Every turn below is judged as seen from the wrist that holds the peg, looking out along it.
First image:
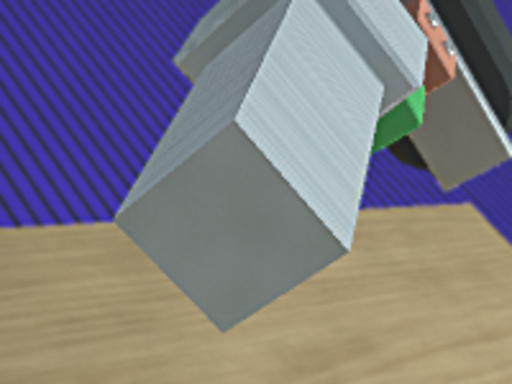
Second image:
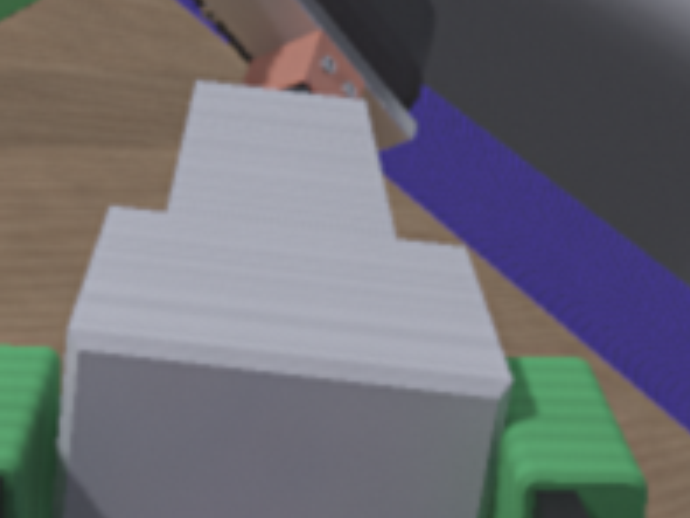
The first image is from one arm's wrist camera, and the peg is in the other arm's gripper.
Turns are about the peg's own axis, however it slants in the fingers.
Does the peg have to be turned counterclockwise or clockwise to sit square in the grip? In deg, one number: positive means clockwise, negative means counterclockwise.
-6
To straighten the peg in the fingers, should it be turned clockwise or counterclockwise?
Counterclockwise
